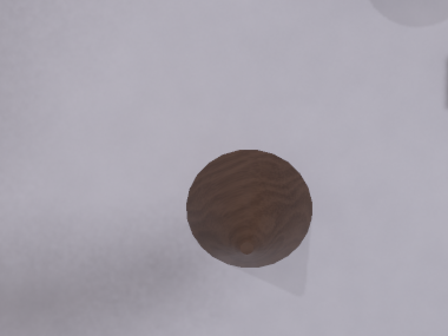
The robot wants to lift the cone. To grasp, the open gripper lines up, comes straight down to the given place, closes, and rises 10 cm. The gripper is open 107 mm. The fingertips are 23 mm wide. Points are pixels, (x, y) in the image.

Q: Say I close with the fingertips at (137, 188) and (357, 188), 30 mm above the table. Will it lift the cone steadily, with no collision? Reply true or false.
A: false
